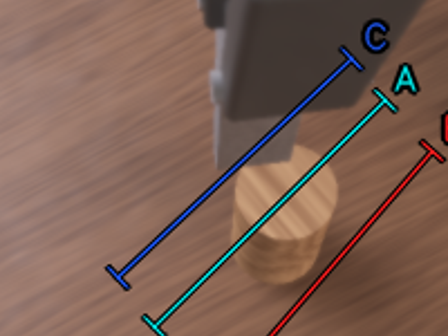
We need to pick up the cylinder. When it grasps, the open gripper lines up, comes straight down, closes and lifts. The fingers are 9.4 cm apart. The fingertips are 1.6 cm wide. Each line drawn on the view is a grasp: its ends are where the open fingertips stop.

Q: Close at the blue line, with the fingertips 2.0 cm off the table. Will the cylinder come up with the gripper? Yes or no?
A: No
